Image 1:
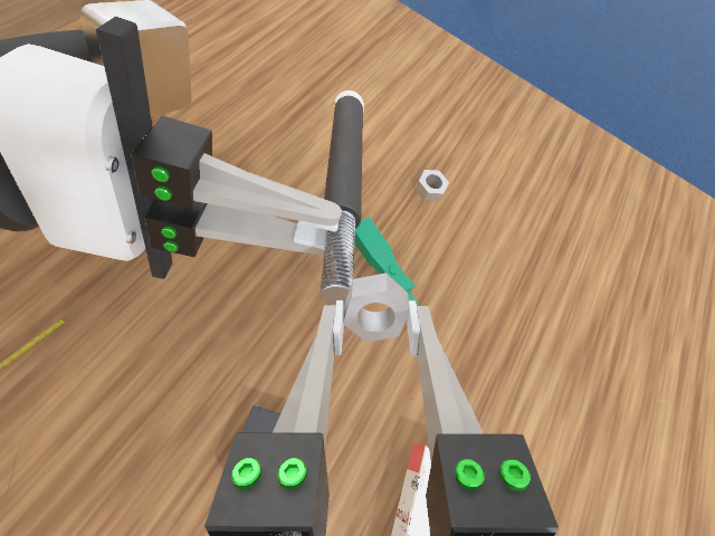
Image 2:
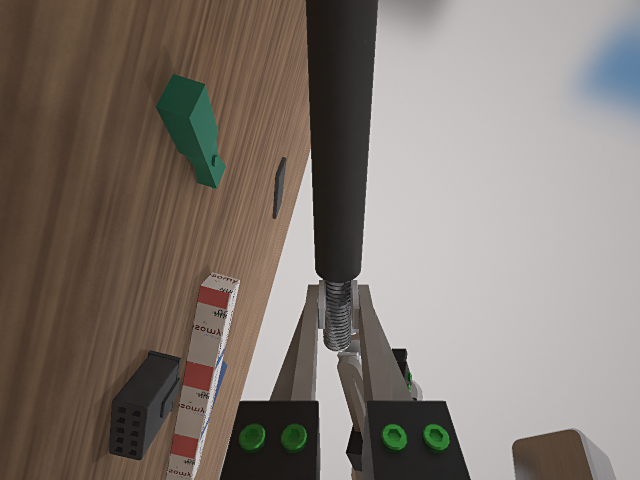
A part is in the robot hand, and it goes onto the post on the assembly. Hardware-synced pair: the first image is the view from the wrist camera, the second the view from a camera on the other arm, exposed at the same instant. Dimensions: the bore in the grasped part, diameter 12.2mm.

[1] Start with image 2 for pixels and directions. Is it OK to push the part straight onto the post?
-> Not yet. Tilt the part's rear end 17.6 degrees left and 4.9 degrees away from the camera, pivoting on its leading end. Move the part 7.0 mm left and 12.6 mm towards the camera. Then guide it straight on.
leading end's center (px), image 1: (375, 298)
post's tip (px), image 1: (336, 296)
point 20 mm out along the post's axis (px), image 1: (332, 347)
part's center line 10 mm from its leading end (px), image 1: (376, 317)
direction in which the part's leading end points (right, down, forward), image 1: [0.00, -0.54, 0.84]
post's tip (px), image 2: (337, 340)
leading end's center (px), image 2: (353, 325)
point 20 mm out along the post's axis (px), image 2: (336, 369)
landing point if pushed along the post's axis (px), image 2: (353, 319)
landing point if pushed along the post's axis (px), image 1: (375, 289)
